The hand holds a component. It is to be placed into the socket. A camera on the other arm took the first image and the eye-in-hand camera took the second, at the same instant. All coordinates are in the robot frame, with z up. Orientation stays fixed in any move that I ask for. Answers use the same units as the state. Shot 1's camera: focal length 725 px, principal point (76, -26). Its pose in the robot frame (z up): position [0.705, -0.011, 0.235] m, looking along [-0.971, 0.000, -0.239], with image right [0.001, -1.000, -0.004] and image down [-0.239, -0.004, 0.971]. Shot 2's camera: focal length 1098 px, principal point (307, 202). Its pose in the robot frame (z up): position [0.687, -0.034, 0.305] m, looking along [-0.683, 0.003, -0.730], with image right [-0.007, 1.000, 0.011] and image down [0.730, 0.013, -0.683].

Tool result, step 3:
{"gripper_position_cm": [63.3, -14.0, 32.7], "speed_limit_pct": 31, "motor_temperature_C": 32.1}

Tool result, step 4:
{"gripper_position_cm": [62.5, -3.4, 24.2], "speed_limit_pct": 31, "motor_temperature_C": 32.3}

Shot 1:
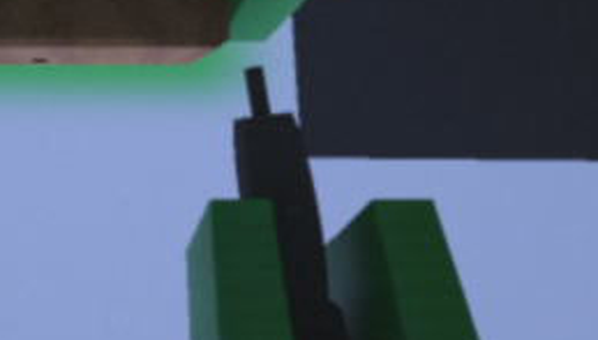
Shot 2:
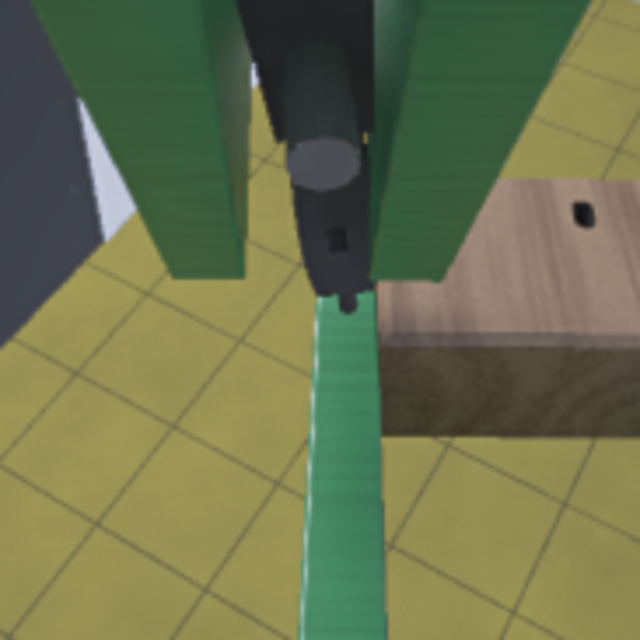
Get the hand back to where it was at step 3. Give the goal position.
[63.3, -14.0, 32.7]

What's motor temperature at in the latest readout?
32.3 C
